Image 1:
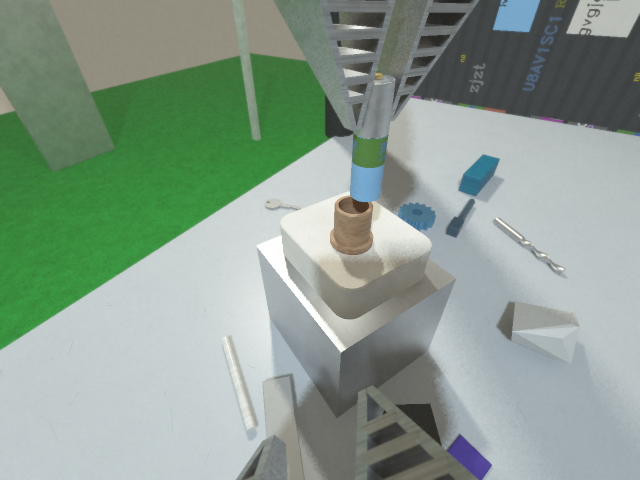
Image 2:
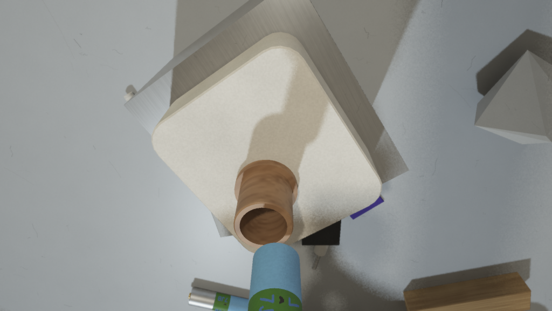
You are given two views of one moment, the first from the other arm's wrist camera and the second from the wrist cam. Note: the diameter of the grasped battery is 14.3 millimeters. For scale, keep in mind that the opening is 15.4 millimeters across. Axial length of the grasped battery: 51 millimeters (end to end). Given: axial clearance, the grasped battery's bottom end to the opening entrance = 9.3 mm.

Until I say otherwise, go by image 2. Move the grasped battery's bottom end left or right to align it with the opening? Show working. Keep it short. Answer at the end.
Tip at (276, 259), opening at (263, 226)
Gap along the axis ≈ 9.3 mm
Pushed straight in, it lands at (276, 238)
Its miss has a component of 13.9 px right
Scale that way ≈ 3.08 px/mm
Offset = 13.9 / 3.08 = 4.5 mm
So: left
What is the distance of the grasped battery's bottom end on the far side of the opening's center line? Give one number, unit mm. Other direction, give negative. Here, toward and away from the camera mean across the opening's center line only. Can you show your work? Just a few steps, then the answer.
Image 2: tip at (276, 259), opening at (263, 226)
Image 1: tip at (364, 194), opening at (353, 205)
Let g be the gap along the axis, d the offset away from image 2's camera, and s the offset to the right in image 2
s ≈ 4.5 mm
In image 2 it looks 9.5 mm out along the axis: 0.64 g + 0.77 d - 0.02 s = 9.5
In image 1 it looks 5.3 mm out along the axis: 0.83 g - 0.56 d + 0.04 s = 5.3
Solving: g = 9.3 mm, d = 4.7 mm
So: 4.7
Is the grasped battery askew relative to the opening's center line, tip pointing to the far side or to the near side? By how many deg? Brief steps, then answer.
If it were straight, the grasped battery would be seen about 45° from end-on
It's seen about 45° from end-on
Its tail end leans 45 - 45 = 0°
So: 0 deg
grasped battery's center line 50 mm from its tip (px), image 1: (376, 78)
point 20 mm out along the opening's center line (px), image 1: (356, 168)
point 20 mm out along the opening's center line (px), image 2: (259, 274)
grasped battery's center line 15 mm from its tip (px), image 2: (275, 299)
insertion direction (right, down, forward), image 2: [0.03, -0.49, 0.87]
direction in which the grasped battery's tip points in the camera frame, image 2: [0.03, -0.49, 0.87]
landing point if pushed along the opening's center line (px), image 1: (363, 210)
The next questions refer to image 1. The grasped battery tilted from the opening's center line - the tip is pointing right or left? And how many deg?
0 deg
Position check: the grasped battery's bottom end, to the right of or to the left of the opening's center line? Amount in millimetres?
right, 4.9 mm
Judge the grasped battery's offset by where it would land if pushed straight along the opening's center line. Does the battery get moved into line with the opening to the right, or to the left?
left
